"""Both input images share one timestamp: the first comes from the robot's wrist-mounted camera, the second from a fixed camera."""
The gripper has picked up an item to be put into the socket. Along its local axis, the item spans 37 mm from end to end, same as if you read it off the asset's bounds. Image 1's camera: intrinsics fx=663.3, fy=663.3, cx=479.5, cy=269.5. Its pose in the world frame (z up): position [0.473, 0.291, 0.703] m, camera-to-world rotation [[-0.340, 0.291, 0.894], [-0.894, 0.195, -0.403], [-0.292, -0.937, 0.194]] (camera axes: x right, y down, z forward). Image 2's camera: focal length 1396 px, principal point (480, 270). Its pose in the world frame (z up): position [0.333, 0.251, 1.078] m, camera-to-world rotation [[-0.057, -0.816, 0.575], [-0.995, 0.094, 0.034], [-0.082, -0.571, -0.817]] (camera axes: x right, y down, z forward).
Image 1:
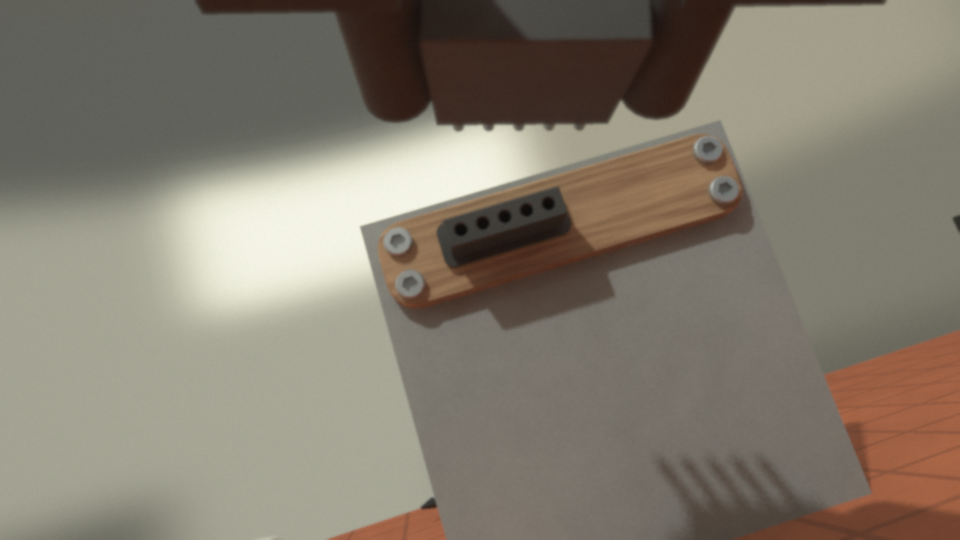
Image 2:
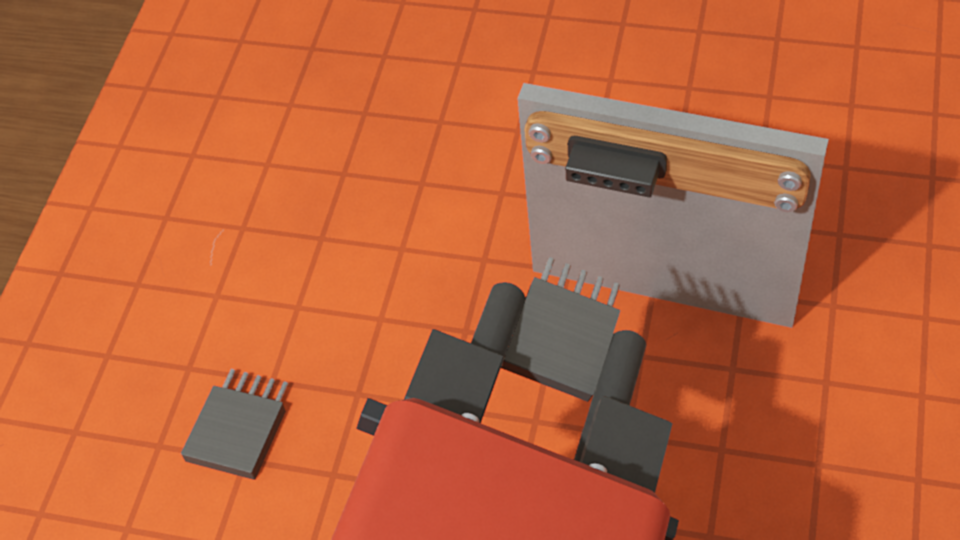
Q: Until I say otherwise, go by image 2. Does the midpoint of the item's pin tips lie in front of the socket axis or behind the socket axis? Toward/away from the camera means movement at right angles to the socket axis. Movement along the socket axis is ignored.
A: in front
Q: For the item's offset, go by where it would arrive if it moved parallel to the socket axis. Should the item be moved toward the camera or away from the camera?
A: away from the camera
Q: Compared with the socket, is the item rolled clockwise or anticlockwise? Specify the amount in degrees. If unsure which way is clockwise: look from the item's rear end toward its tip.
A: clockwise, 17 deg
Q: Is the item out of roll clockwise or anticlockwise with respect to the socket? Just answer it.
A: clockwise
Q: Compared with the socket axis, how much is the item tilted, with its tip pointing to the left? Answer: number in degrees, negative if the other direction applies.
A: 0
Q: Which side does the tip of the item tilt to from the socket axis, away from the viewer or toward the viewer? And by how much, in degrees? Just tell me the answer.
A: toward, 5 deg
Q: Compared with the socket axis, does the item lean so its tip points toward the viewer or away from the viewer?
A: toward
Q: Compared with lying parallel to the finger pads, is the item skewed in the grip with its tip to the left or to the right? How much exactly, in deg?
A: 0 deg
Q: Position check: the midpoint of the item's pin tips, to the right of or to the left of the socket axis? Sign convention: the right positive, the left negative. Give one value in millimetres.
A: 1.7
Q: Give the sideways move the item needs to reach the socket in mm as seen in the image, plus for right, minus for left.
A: -1.7 mm
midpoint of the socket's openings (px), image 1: (505, 216)
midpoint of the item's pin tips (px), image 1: (518, 125)
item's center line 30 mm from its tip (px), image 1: (531, 43)
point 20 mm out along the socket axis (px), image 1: (508, 187)
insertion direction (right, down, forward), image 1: [0.01, 0.20, 0.98]
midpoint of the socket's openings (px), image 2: (607, 183)
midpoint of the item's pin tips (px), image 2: (584, 271)
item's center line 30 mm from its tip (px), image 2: (553, 361)
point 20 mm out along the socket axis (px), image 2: (590, 234)
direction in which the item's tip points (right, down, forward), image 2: [0.32, -0.83, 0.45]
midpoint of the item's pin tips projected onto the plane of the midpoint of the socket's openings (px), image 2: (616, 175)
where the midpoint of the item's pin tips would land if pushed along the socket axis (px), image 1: (510, 193)
